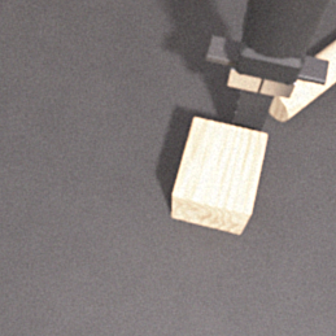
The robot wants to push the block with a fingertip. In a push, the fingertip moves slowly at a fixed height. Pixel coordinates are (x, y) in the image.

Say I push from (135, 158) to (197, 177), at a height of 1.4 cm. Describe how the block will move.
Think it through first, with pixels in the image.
In the image, it goes mostly right.
The center of mass is at (217, 177). Projected to the push's height, it's at (216, 183).
The push's line passes through the center of mass.
Pushing right, through the center of mass, slides it with almost no turn.
Answer: It slides along with almost no turn.
